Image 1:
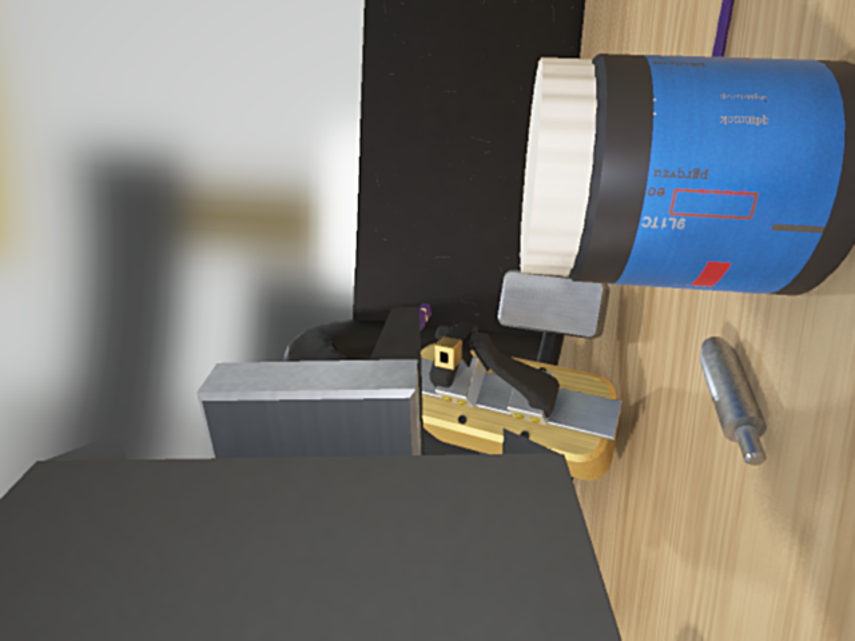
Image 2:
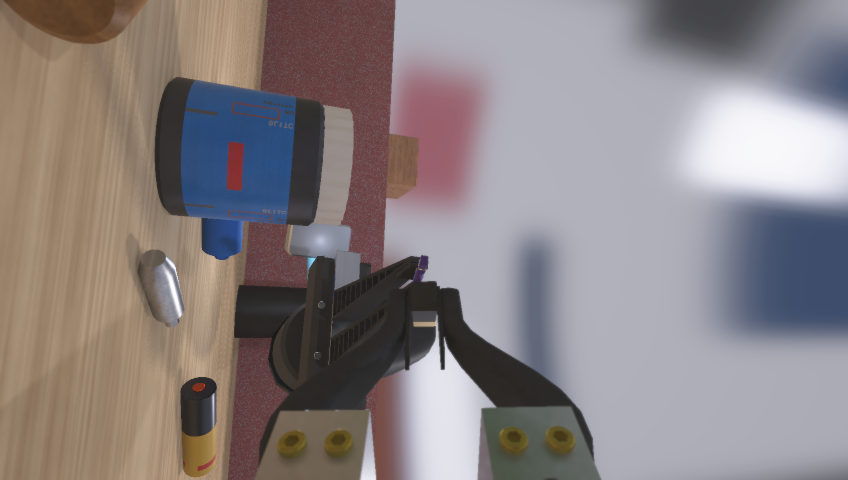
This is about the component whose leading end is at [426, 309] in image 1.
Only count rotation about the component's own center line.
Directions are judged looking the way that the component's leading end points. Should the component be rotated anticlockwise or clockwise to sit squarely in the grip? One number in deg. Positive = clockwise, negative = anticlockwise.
8
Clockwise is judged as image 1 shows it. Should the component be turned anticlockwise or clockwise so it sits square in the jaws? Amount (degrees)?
clockwise, 8°
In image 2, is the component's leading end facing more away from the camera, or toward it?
toward
